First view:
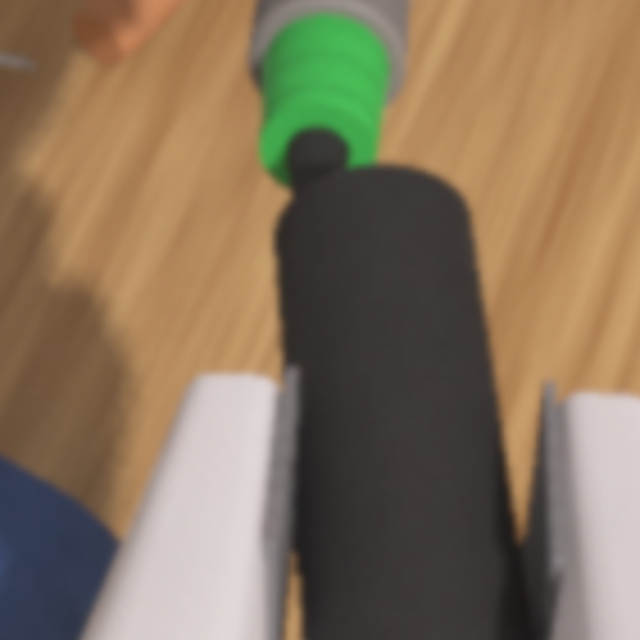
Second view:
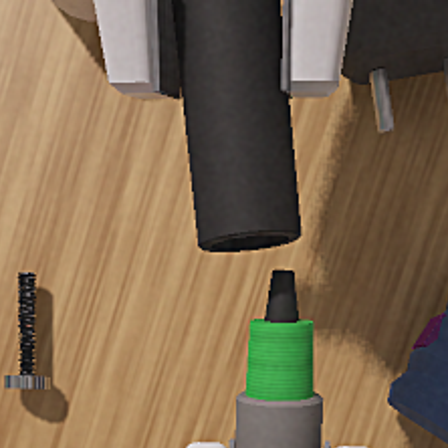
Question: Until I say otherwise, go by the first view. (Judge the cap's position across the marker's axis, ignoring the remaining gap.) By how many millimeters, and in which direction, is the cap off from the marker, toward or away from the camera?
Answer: 2.0 mm toward the camera

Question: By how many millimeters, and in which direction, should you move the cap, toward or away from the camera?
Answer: 2.0 mm away from the camera

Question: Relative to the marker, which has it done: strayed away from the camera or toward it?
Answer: toward

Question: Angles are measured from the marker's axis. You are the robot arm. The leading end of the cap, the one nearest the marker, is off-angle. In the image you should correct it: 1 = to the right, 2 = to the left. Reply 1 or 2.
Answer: 1

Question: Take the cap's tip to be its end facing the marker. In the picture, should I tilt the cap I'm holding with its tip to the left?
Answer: No

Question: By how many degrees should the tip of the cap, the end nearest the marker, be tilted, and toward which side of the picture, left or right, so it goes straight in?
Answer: 8° to the right

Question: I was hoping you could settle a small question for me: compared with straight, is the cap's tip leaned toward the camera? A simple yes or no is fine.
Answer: Yes

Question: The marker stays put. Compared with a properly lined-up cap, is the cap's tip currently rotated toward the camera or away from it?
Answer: The tip is rotated 8° toward the camera.

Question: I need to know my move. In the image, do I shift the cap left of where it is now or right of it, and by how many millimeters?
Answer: Left of it, 4.6 mm

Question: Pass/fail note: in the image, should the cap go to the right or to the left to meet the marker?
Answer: To the left

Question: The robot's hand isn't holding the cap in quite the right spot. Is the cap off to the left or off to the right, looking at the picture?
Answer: It's off to the right.
